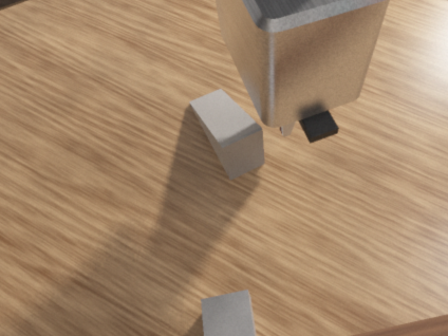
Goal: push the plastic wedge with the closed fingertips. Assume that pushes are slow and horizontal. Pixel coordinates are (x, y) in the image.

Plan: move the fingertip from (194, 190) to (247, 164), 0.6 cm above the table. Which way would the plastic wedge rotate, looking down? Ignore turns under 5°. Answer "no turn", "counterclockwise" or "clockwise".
counterclockwise
